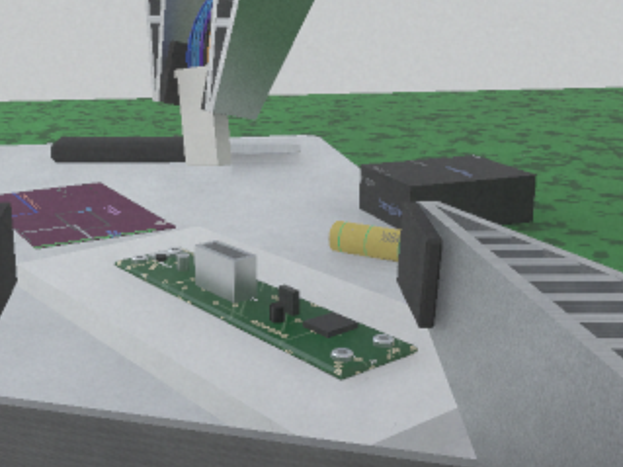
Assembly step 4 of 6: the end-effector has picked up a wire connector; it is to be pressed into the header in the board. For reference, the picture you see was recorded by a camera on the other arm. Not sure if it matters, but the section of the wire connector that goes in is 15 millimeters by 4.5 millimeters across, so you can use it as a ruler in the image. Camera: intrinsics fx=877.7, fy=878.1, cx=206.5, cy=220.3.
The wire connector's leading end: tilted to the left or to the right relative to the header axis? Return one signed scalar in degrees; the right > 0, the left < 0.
+4
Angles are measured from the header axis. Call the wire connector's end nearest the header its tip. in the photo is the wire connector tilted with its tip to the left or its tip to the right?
right
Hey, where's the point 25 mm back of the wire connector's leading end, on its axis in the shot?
(199, 70)
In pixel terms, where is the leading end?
(208, 165)
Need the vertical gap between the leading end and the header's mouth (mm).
21.5 mm
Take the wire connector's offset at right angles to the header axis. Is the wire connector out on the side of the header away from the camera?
Yes
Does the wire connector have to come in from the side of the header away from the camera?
Yes
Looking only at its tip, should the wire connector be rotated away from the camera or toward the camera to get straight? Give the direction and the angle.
Away from the camera, 7°
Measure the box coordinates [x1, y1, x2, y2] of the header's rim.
[201, 242, 249, 258]
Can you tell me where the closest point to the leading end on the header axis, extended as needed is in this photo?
(223, 170)
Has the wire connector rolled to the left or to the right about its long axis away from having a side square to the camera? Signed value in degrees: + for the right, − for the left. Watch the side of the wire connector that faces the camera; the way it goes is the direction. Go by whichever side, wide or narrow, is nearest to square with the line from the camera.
+34
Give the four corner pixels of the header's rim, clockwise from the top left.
(201, 245), (215, 242), (249, 255), (235, 258)
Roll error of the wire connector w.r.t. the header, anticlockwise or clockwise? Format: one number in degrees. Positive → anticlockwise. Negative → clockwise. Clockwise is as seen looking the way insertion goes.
0
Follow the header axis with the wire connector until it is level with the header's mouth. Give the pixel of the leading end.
(209, 242)
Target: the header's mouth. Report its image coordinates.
(224, 250)
